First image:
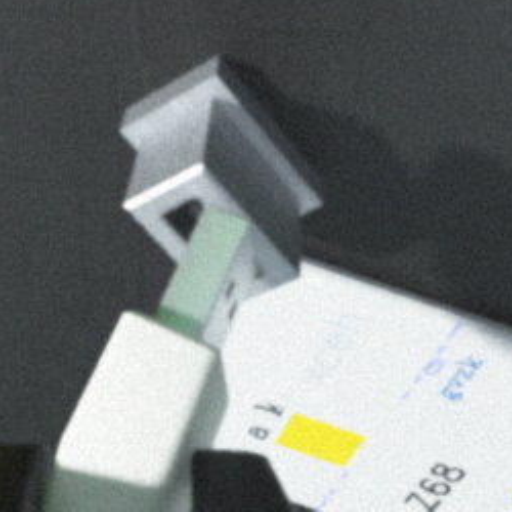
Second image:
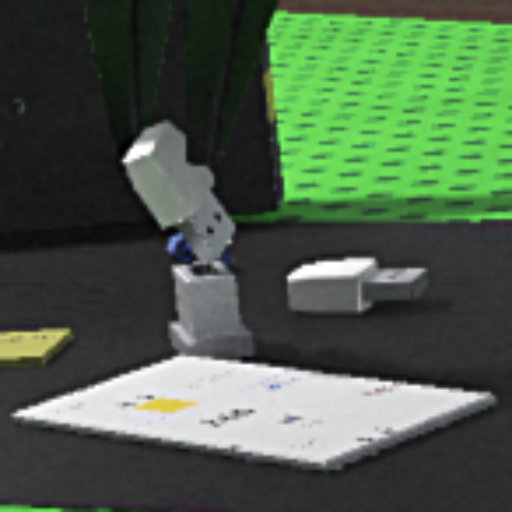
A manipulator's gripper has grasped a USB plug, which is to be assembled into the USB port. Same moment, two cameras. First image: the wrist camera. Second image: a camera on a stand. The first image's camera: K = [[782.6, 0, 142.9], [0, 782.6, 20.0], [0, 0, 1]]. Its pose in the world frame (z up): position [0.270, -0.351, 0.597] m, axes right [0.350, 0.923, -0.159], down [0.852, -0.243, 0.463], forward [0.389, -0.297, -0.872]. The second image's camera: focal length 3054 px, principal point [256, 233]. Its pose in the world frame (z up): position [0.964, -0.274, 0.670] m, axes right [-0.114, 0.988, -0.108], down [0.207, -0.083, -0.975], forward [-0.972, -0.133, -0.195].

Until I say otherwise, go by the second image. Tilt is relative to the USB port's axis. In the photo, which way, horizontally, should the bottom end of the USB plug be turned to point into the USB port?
Left

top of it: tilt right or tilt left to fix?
right

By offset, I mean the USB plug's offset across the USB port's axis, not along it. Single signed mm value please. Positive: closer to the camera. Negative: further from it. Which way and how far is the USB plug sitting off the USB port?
-3.2

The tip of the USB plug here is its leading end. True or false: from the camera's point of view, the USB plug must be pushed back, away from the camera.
False

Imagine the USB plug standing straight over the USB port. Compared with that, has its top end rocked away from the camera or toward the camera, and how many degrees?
Toward the camera, 12 degrees.

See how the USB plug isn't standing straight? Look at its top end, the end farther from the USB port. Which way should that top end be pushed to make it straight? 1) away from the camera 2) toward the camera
1

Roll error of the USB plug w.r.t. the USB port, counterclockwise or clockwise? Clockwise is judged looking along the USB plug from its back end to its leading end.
clockwise

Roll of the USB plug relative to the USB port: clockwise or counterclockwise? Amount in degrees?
38° clockwise
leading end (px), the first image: [231, 239]
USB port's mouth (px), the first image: [212, 244]
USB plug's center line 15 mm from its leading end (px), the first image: [167, 387]
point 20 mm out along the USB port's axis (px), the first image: [193, 413]
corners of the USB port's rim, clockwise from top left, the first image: [160, 214], [196, 196], [264, 273], [228, 289]
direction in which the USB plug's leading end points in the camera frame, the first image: [0.44, -0.72, 0.54]
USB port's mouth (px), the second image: [203, 270]
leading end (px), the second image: [220, 246]
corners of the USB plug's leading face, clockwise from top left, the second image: [220, 233], [237, 227], [219, 260], [203, 266]
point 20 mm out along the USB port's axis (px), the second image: [193, 179]
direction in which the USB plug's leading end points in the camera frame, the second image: [0.54, 0.76, 0.36]
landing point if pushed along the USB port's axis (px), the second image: [222, 265]
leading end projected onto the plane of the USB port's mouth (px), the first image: [234, 211]

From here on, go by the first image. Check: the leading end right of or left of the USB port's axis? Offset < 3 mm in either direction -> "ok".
ok
